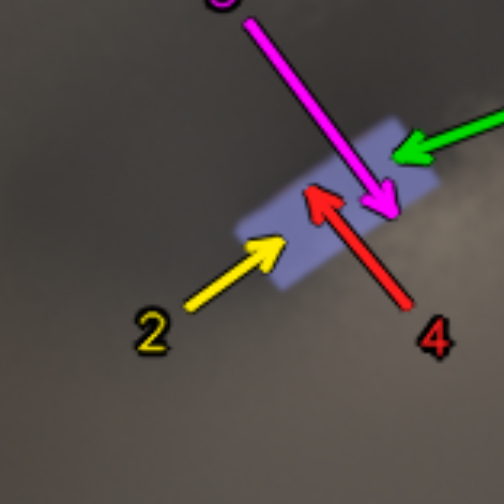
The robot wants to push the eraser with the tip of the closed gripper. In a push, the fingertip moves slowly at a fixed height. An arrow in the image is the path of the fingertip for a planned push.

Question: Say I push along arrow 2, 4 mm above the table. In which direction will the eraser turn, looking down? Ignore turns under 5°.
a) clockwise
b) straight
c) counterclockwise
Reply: b
